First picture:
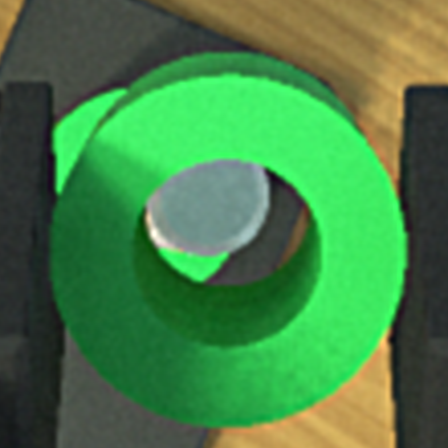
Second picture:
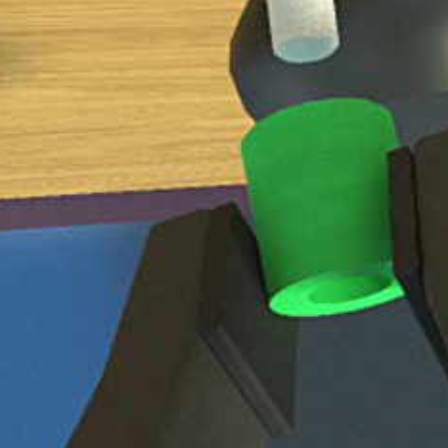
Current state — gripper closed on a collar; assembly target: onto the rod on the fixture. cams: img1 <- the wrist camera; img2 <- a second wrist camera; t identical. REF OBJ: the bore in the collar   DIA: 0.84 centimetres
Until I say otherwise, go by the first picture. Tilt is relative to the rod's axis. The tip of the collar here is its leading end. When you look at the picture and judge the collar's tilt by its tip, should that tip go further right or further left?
The tip should go further left.
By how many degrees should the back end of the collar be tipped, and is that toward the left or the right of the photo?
7°, toward the right.
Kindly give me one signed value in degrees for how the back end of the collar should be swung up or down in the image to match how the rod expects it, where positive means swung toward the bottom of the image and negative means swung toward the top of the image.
-7°
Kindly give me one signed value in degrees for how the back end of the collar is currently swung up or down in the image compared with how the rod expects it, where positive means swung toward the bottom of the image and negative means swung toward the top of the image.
+7°
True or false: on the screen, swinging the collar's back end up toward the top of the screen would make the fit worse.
False
